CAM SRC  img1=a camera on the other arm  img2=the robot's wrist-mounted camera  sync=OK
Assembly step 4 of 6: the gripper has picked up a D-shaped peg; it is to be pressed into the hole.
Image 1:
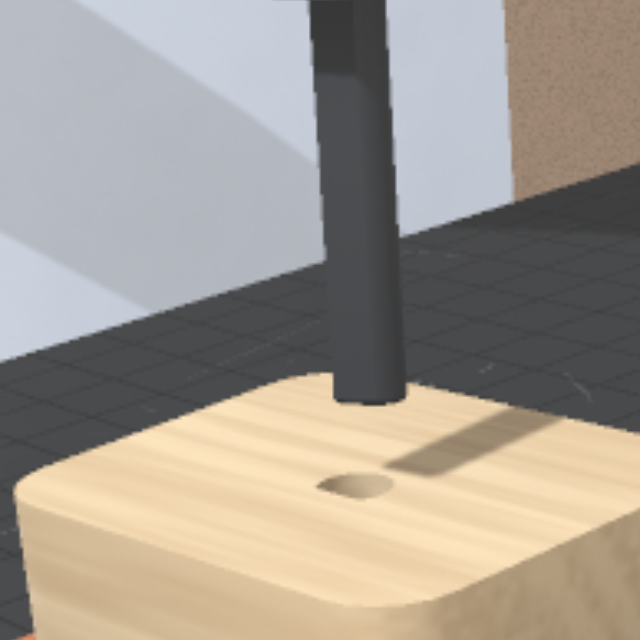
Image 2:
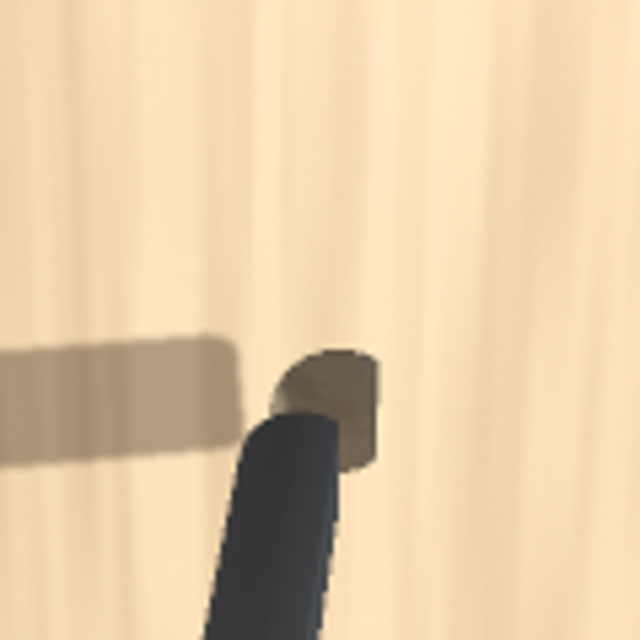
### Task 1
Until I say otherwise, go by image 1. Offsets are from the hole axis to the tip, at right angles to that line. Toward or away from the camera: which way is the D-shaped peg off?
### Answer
Away from the camera

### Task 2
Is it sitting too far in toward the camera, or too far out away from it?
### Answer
Too far out away from it

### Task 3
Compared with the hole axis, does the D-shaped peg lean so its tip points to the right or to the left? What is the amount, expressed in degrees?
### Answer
1° left

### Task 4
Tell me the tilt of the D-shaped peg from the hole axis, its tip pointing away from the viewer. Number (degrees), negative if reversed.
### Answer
-11

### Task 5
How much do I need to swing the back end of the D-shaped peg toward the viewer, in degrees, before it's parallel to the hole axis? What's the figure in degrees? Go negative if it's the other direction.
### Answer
11
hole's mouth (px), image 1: (354, 486)
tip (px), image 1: (370, 402)
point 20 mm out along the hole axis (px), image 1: (339, 314)
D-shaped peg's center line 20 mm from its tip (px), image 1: (359, 219)
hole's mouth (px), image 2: (336, 412)
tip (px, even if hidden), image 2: (303, 461)
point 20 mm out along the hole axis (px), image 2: (354, 550)
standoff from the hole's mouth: 9.3 mm
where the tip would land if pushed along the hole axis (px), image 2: (296, 400)
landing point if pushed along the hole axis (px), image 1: (376, 481)

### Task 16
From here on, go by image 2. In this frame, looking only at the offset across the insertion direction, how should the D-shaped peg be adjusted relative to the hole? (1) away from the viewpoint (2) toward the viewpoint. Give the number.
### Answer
1

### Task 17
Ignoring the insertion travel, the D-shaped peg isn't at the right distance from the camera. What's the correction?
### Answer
Move it farther from the camera.

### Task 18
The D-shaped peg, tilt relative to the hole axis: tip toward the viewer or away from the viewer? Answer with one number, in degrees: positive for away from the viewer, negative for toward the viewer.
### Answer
-6

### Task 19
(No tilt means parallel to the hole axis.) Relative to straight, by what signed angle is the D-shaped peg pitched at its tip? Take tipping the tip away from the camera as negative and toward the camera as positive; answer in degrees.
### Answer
+6°
